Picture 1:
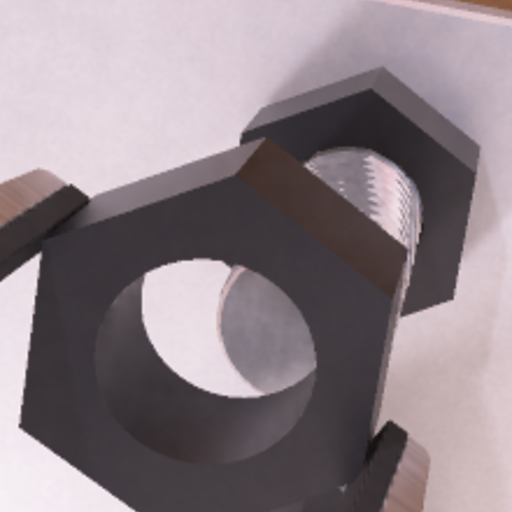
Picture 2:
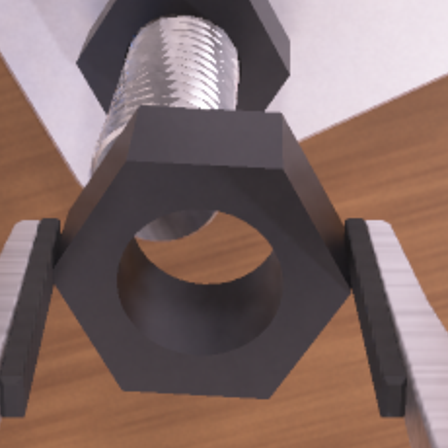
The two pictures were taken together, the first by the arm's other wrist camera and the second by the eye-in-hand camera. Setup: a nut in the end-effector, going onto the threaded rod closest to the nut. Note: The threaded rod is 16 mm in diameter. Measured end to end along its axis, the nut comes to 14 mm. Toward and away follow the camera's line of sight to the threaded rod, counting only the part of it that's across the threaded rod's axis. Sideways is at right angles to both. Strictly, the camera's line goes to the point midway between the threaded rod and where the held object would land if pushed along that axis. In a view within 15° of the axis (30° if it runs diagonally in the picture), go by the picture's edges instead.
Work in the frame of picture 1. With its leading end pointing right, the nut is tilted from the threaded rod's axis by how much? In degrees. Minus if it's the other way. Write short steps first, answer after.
Leading end at [241, 305]
10 mm back along its center line: [216, 346]
If it were straight, that would be at [217, 348]
The difference has a component of 2.2 px left
At about 13.24 px/mm, that's 2.2 / 13.24 = 0.2 mm
Its tail end leans asin(0.2 / 10) = 1° that way, so its leading end points right
Answer: 1

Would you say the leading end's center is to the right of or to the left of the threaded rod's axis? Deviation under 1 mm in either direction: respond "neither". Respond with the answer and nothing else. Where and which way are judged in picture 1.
left

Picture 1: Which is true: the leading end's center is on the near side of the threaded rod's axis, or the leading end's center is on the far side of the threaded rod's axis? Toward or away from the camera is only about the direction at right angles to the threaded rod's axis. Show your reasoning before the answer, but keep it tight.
Picture 1: leading end at [241, 305], threaded rod at [304, 326]
Picture 2: leading end at [206, 217], threaded rod at [157, 183]
Let g be the gap along the axis, d the offset away from picture 1's camera, and s the offset to the right in picture 1
s ≈ -5.5 mm
In picture 1 it looks 0.2 mm out along the axis: 0.36 g + 0.93 d + 0.05 s = 0.2
In picture 2 it looks 2.5 mm out along the axis: 0.46 g - 0.81 d + 0.37 s = 2.5
Solving: g = 6.4 mm, d = -2.0 mm
Answer: near side

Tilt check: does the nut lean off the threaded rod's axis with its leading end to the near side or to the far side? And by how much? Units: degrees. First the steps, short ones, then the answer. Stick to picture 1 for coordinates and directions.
Leading end at [241, 305]
10 mm back along its center line: [216, 346]
If it were straight, that would be at [217, 348]
The difference has a component of 0.5 px to the near side
At about 12.25 px/mm, that's 0.5 / 12.25 = 0.0 mm
Its tail end leans asin(0.0 / 10) = 0° that way
Answer: 0 degrees

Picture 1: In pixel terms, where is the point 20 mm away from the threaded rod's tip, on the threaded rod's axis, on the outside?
[267, 416]

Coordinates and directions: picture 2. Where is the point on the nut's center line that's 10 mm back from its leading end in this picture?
[201, 265]

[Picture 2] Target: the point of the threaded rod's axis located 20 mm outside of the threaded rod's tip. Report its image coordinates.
[137, 275]

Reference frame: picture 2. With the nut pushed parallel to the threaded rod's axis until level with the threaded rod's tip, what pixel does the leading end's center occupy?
[209, 190]

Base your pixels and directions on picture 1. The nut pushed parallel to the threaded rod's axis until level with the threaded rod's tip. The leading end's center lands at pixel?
[254, 281]
